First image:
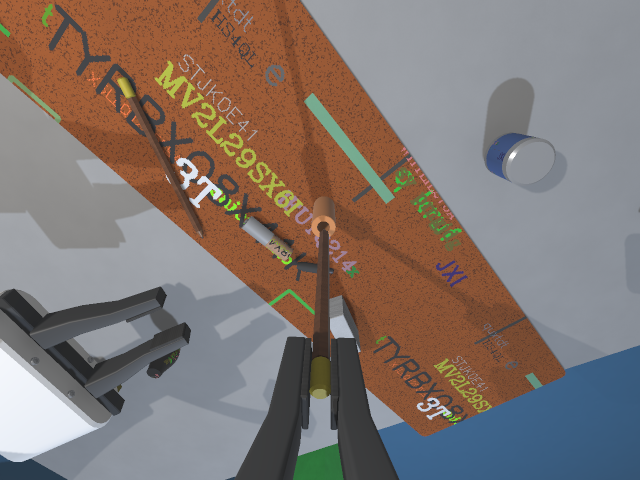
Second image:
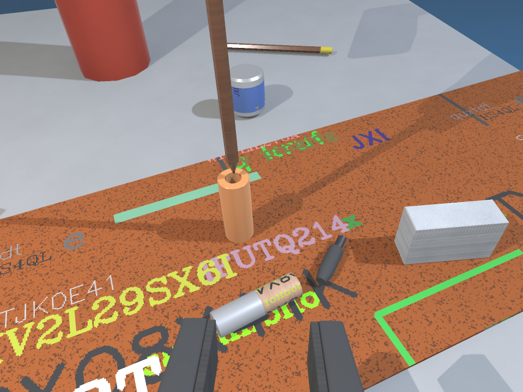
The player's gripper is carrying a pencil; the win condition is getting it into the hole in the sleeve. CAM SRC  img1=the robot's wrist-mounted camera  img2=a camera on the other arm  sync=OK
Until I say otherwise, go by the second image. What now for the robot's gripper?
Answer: It's lined up and straight, so guide it straight in.
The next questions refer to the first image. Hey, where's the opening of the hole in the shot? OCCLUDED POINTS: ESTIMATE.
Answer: [323, 227]
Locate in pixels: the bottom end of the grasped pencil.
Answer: [324, 229]
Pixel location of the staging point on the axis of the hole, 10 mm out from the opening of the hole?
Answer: [323, 232]
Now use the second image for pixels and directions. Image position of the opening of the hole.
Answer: [233, 177]
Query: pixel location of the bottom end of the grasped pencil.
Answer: [233, 173]
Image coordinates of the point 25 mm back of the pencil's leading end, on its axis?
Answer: [229, 137]
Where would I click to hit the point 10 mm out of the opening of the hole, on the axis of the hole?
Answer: [231, 164]
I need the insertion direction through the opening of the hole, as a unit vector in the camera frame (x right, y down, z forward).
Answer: [0.04, 0.73, 0.69]
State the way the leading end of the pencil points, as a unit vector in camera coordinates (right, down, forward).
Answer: [0.04, 0.73, 0.69]
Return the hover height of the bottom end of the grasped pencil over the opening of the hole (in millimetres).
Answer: 2.9
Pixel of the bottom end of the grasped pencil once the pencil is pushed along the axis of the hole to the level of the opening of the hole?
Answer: [234, 177]
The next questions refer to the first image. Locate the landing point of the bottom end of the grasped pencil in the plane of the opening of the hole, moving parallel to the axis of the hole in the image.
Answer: [324, 227]
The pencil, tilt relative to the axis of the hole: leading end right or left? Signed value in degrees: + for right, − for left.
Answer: 0
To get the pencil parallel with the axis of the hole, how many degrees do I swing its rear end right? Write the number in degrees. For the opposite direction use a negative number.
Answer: 0
